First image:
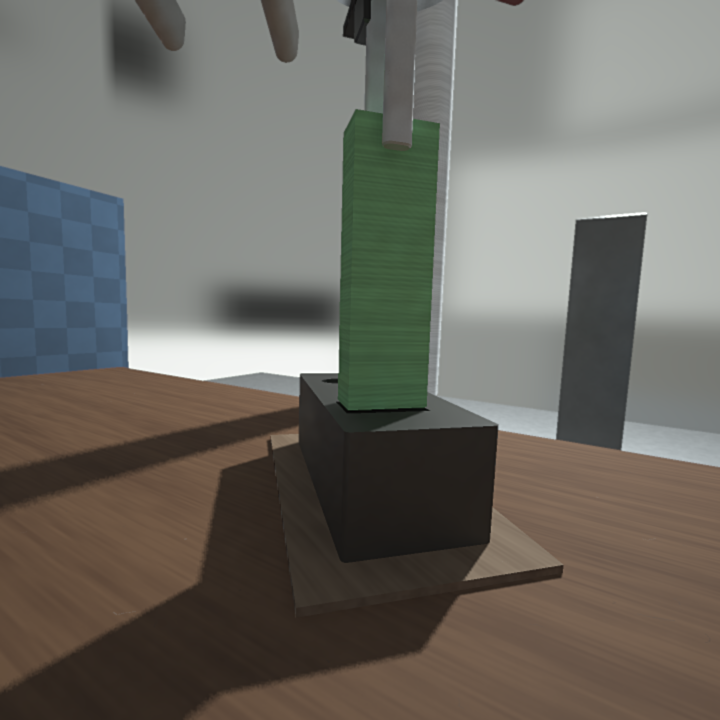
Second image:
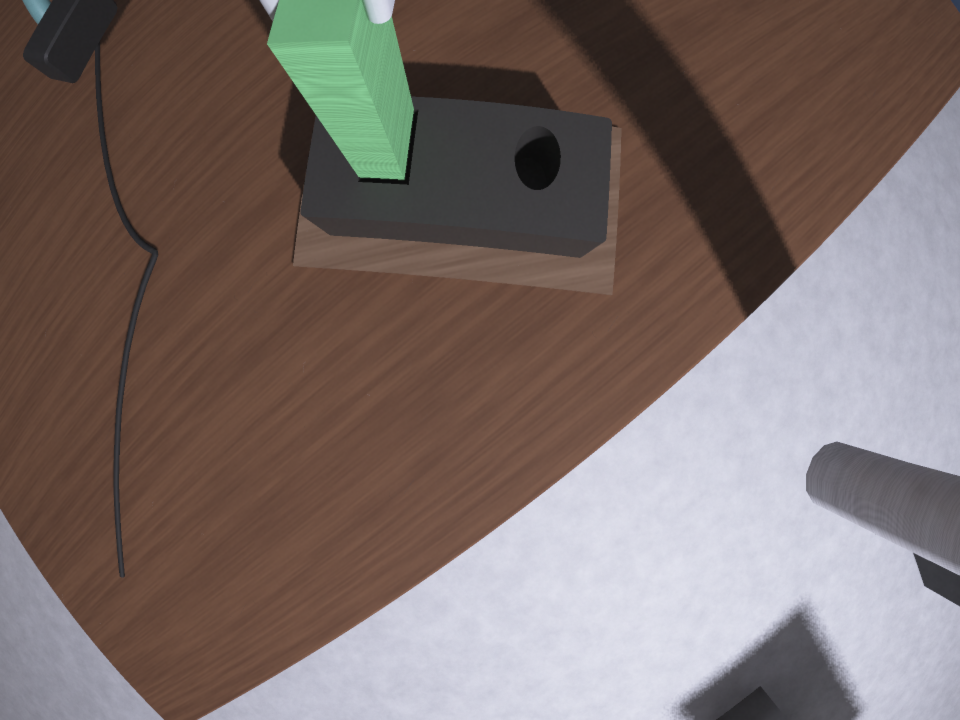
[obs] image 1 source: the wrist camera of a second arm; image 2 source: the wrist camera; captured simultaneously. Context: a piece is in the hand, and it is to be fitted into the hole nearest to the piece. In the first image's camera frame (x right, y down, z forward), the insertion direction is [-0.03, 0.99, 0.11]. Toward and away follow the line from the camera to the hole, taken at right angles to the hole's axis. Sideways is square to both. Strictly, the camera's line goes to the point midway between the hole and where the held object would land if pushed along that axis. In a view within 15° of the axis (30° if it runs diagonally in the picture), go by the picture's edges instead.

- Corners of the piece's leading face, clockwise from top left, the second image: (369, 107), (413, 109), (404, 179), (358, 177)
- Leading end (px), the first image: (380, 403)
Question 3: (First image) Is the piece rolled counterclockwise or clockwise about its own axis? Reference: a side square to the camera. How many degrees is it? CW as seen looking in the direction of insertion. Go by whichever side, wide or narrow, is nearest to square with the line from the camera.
Counterclockwise, 19°
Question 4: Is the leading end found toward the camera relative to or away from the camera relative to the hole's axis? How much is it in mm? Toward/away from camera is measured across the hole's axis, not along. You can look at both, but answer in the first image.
Toward, 1.0 mm
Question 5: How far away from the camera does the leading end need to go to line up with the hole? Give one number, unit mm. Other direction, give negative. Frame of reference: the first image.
1.0
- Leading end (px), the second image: (386, 142)
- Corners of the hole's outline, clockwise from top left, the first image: (335, 401), (410, 399), (430, 410), (346, 413)
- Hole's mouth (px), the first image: (381, 406)
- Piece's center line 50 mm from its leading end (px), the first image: (384, 298)
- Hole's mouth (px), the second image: (388, 144)
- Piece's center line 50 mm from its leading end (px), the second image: (368, 98)
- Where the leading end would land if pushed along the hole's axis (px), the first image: (380, 406)
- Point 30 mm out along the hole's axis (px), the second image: (378, 121)
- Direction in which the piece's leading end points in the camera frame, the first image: [-0.03, 0.99, 0.11]
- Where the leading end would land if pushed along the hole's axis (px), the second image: (386, 143)
